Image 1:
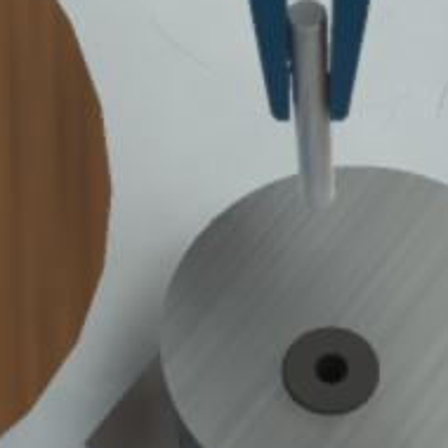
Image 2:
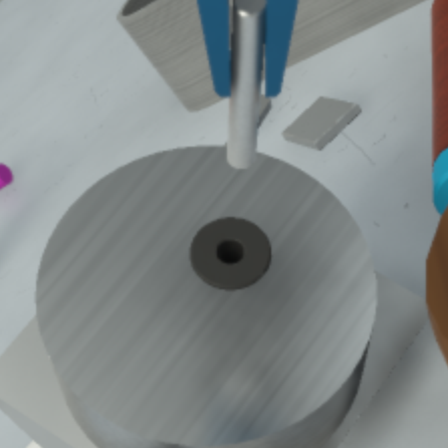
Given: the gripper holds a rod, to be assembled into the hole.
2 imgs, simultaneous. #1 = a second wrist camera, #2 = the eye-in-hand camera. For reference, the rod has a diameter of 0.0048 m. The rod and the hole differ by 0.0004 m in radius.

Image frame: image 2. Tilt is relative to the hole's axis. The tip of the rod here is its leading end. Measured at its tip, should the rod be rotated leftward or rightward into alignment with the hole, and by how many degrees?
Rightward, 2°

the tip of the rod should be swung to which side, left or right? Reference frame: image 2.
right

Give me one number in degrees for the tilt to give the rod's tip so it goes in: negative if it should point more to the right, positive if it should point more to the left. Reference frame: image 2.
-2°

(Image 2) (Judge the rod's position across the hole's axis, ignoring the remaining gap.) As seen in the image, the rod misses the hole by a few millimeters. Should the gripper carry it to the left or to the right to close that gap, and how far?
To the left, 2.3 mm

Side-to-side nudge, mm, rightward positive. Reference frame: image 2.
-2.3 mm

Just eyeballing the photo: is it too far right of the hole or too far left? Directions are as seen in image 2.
It's too far right.

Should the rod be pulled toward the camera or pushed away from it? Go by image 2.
pushed
